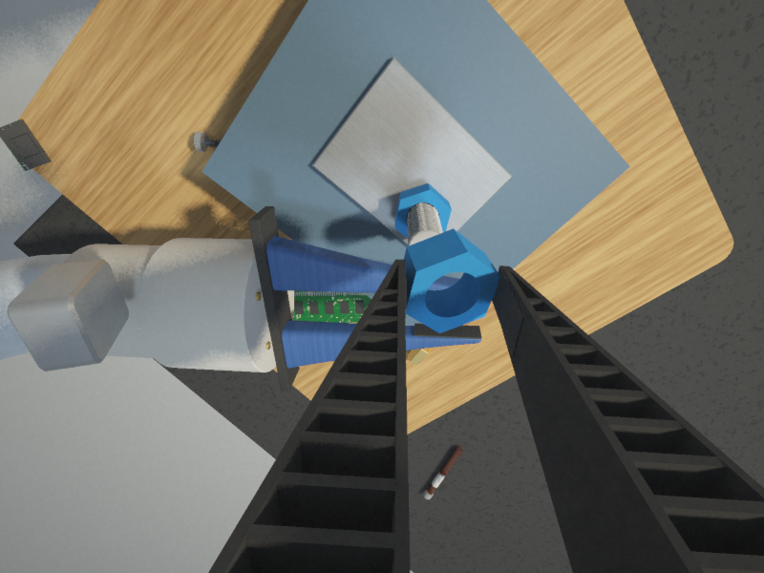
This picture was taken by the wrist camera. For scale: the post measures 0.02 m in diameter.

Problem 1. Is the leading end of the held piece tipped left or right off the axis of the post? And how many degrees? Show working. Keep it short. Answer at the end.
Leading end at (440, 269)
10 mm back along its center line: (447, 284)
If it were straight, that would be at (442, 281)
The difference has a component of 4.3 px right
At about 2.69 px/mm, that's 4.3 / 2.69 = 1.6 mm
Its rear end leans asin(1.6 / 10) = 9° that way, so its leading end points left
Answer: 9° left

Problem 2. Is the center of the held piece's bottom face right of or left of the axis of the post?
Right

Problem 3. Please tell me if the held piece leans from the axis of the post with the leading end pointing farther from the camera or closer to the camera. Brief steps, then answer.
Leading end at (440, 269)
10 mm back along its center line: (447, 284)
If it were straight, that would be at (442, 281)
The difference has a component of 4.2 px farther from the camera
At about 2.35 px/mm, that's 4.2 / 2.35 = 1.8 mm
Its rear end leans asin(1.8 / 10) = 10° that way, so its leading end points closer to the camera
Answer: Closer

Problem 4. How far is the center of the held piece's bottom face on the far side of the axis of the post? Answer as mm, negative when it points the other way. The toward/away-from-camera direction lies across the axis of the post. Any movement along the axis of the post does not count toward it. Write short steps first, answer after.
Leading end at (440, 269), post at (426, 248)
Gap along the axis ≈ 48.6 mm
Pushed straight on, it lands at (432, 227)
Its miss has a component of 19.6 px closer to the camera
Scale that way ≈ 1.83 px/mm
Offset = 19.6 / 1.83 = 10.7 mm
Answer: -10.7
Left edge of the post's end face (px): (409, 251)
